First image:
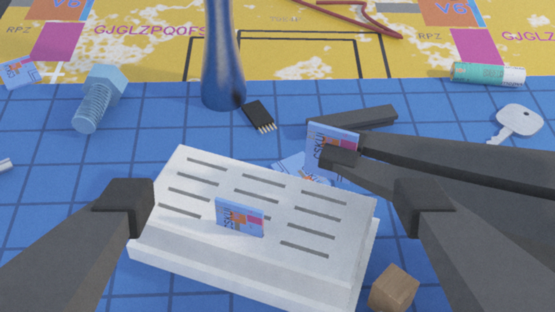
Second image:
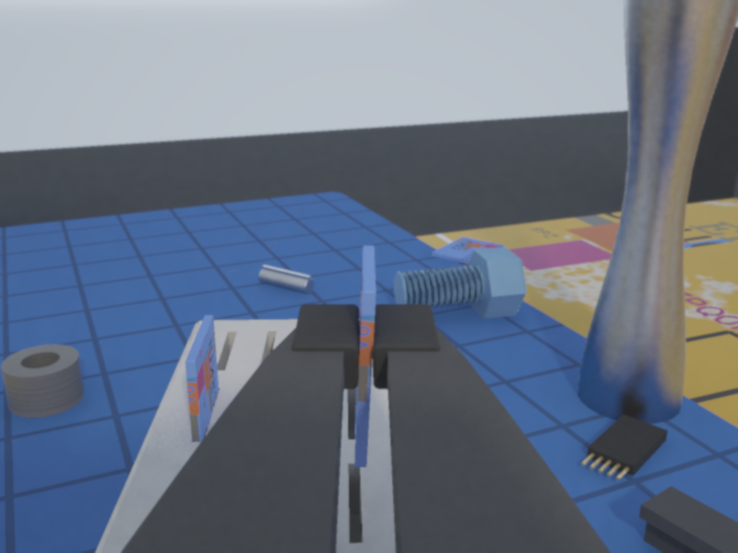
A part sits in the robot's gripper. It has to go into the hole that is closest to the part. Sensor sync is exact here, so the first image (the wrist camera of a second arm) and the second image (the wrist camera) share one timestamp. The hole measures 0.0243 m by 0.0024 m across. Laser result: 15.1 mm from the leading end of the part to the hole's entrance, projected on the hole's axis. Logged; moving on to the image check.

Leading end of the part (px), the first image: [326, 176]
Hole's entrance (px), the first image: [323, 197]
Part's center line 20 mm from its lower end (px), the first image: [330, 147]
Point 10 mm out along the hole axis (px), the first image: [325, 184]
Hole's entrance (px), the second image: [355, 499]
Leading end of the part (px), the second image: [360, 430]
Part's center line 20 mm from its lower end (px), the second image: [365, 331]
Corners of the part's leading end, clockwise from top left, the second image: [355, 398], [366, 398], [366, 468], [354, 467]
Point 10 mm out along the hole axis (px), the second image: [354, 454]
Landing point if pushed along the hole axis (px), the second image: [361, 499]
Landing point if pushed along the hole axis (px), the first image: [324, 195]
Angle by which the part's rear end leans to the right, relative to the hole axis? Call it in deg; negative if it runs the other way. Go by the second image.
3
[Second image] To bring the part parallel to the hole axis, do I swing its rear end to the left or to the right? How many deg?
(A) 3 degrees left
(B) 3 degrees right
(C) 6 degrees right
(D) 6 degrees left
A
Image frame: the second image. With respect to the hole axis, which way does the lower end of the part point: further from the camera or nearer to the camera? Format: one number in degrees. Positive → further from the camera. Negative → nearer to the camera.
-1
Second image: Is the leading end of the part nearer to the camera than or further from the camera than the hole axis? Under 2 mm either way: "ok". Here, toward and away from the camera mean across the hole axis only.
ok
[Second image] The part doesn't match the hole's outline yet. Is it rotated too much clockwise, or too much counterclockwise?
It's rotated too much clockwise.
